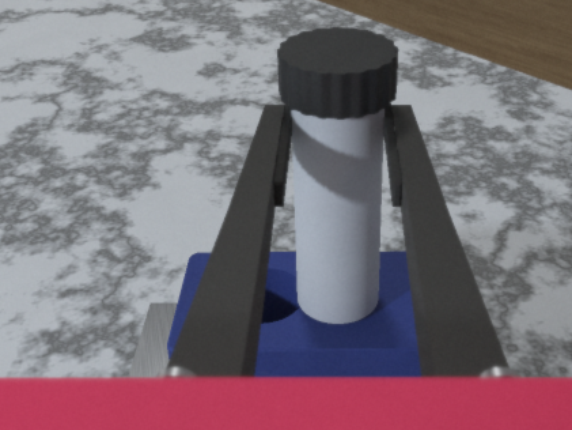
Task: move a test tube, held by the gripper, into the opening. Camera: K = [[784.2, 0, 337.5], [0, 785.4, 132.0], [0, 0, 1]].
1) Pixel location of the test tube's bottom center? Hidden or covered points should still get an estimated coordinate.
(337, 298)

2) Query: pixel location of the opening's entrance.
(262, 294)

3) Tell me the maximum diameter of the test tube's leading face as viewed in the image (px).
72 px

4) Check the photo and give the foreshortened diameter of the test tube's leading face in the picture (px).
48 px

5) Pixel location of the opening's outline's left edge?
(220, 296)

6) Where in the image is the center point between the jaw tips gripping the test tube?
(337, 113)

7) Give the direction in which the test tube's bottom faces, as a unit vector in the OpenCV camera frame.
[0.00, 0.88, 0.48]

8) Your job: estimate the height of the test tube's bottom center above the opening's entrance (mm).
0.2 mm

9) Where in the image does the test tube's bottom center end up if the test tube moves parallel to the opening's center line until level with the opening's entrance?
(337, 299)

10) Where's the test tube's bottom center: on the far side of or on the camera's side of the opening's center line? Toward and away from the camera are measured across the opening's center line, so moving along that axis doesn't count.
camera's side
